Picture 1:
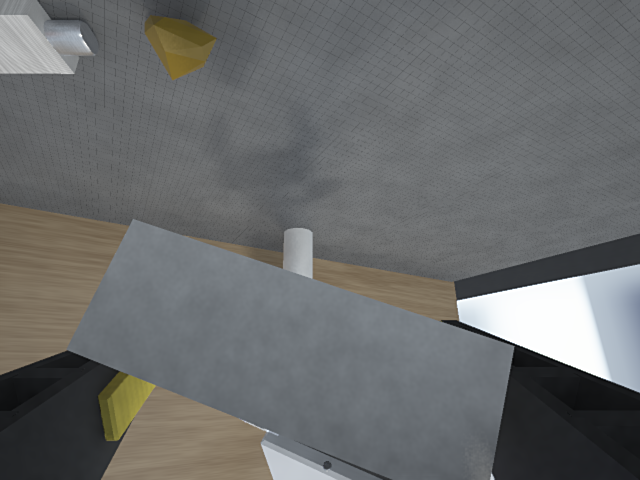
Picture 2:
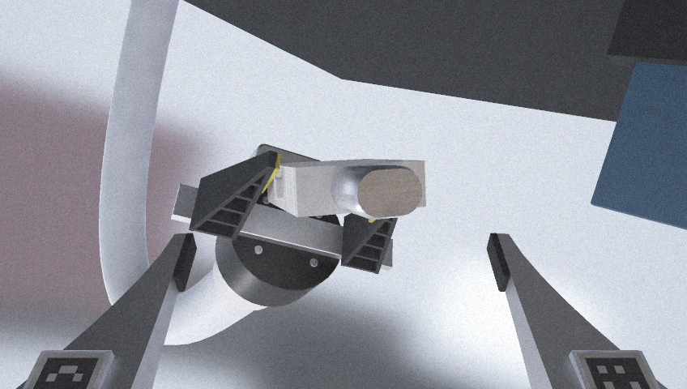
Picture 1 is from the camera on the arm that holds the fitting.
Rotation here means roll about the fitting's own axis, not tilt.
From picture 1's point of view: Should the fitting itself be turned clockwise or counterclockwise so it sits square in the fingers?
Counterclockwise
